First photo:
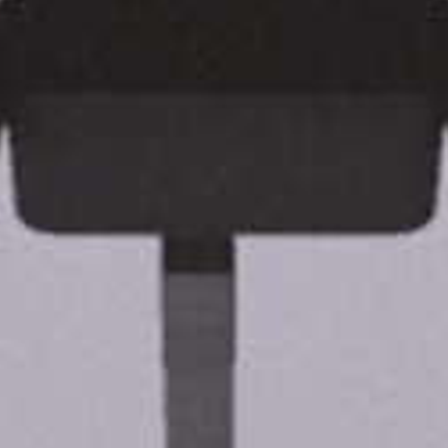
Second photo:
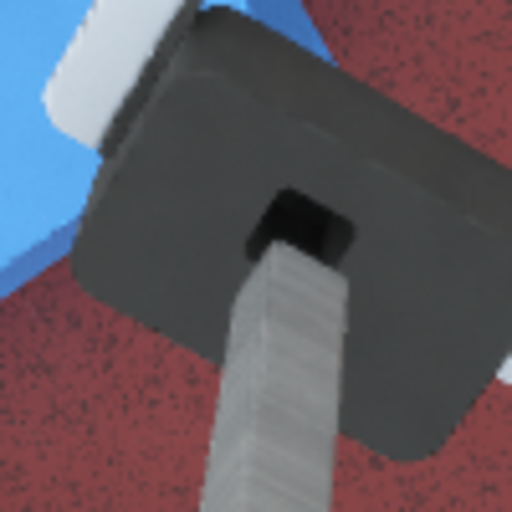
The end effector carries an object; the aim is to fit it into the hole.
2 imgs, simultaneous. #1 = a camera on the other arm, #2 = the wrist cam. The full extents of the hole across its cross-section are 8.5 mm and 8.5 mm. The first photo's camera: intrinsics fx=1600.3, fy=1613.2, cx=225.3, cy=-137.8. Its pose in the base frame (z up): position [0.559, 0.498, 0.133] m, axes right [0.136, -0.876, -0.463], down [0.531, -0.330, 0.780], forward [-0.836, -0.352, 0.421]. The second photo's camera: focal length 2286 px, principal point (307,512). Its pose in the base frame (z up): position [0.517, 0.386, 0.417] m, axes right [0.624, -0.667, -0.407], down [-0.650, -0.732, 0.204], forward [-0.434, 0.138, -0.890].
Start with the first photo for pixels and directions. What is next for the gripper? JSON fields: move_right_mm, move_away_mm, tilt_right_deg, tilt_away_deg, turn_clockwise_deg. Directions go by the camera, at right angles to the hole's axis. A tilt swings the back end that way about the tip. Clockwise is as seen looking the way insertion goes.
{"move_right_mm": 0.2, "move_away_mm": 0.0, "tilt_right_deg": 0, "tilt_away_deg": 0, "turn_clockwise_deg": 0}
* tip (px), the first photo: (197,245)
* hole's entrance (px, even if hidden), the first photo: (199,162)
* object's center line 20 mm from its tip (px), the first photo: (199,376)
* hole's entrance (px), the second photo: (300,241)
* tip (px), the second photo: (291,294)
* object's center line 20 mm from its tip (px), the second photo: (277,404)
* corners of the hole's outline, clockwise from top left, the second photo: (283,182), (363,227), (315,298), (237,254)
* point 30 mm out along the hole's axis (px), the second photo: (281,396)
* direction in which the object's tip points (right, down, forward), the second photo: [0.05, -0.52, 0.85]
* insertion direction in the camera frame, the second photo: [0.05, -0.52, 0.85]
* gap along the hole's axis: 11.4 mm
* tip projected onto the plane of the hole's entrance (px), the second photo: (297,239)
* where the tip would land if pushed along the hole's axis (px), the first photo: (196,162)
